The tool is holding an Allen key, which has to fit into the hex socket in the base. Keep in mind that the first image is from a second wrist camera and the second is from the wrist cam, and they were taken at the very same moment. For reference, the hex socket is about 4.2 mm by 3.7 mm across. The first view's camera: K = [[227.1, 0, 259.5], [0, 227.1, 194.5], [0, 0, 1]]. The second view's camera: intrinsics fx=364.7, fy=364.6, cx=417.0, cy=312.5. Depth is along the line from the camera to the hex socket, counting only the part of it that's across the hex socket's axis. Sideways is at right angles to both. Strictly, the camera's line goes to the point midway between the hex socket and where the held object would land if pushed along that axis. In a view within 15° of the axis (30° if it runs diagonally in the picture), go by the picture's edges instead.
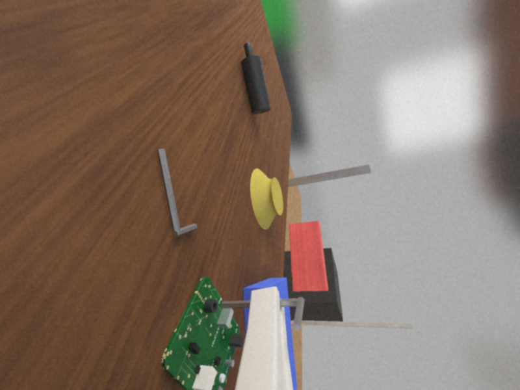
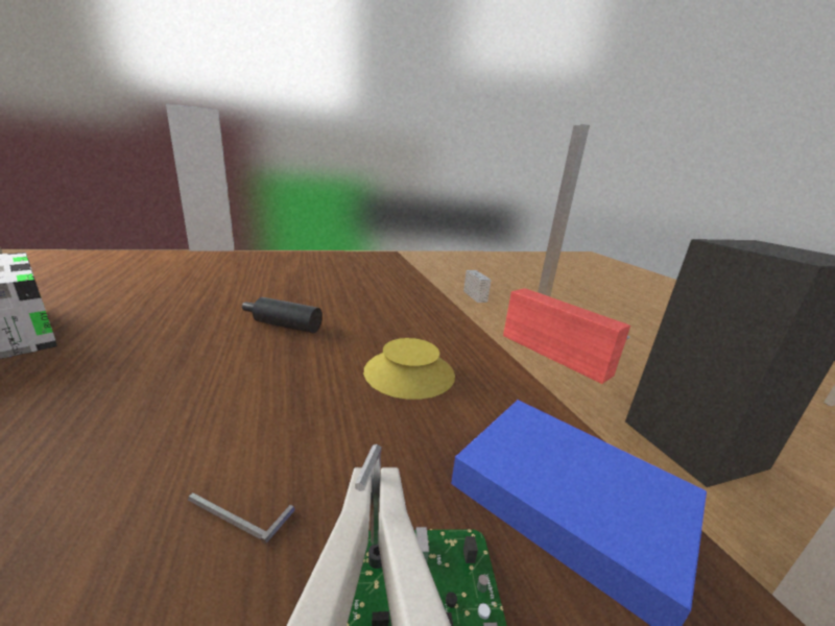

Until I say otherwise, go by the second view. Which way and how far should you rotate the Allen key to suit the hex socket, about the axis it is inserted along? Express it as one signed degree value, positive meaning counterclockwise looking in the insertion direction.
+16°

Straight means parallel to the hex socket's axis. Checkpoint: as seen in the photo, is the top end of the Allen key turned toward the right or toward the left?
left

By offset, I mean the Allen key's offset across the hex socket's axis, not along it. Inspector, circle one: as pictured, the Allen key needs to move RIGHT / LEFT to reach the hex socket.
Right
